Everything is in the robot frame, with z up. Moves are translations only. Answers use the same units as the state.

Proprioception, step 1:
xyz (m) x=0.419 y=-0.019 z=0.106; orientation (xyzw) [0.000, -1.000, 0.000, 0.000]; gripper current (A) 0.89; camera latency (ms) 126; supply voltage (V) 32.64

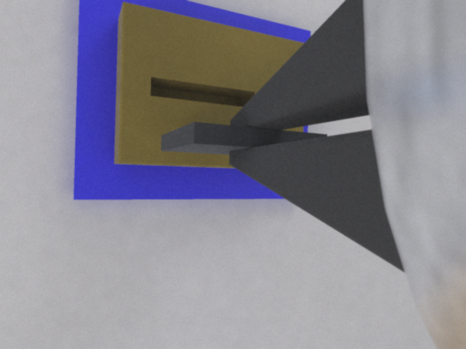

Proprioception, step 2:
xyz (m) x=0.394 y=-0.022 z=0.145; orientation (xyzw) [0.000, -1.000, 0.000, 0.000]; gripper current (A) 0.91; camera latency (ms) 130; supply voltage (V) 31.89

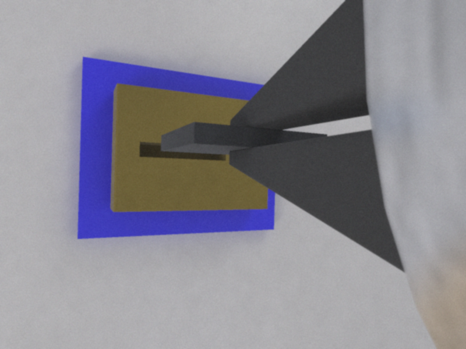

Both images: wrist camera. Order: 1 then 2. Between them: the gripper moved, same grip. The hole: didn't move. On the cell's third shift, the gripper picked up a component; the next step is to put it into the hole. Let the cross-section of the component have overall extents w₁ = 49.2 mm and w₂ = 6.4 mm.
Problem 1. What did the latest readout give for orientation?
[0.000, -1.000, 0.000, 0.000]
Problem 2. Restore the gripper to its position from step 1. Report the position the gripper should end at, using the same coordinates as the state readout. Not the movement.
x=0.419 y=-0.019 z=0.106
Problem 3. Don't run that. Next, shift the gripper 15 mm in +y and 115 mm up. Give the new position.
x=0.394 y=-0.007 z=0.260
